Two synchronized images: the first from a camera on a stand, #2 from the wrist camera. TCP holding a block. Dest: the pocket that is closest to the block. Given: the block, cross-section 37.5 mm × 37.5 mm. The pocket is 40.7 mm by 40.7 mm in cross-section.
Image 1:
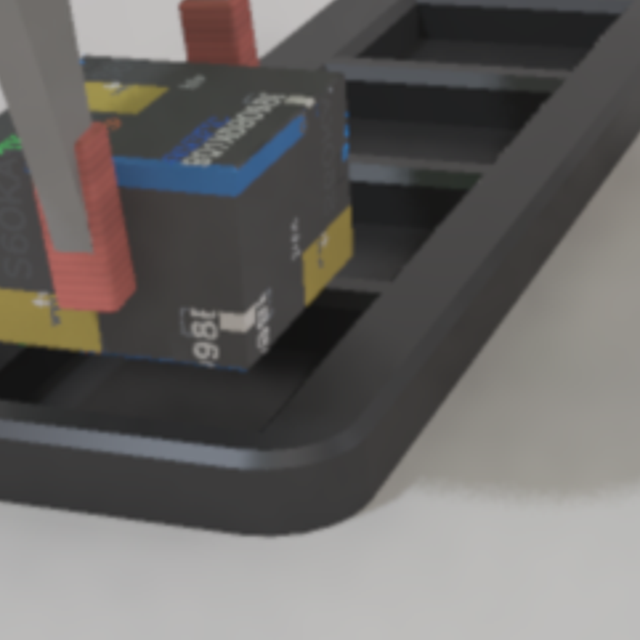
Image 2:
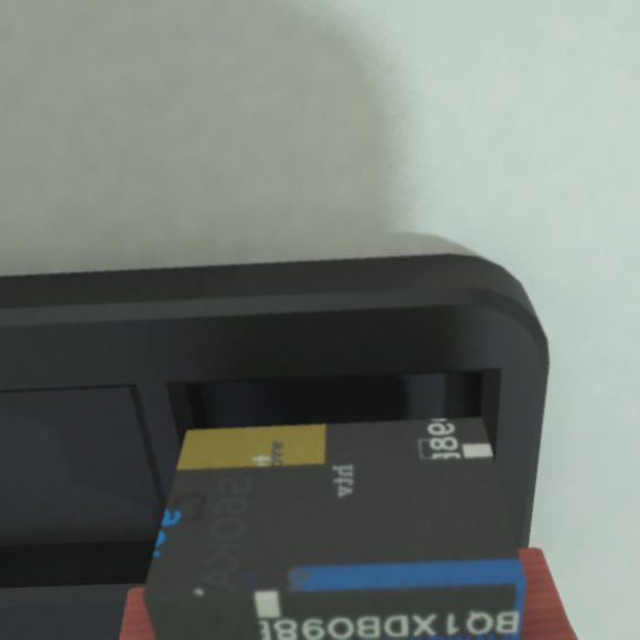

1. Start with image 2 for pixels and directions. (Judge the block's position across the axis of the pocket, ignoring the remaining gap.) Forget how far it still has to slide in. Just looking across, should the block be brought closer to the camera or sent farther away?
farther away
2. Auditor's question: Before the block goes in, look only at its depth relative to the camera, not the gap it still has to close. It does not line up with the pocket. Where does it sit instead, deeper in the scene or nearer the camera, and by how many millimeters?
Nearer the camera, 1 mm
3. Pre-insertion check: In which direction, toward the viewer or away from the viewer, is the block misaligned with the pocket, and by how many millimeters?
Toward the viewer, 1 mm
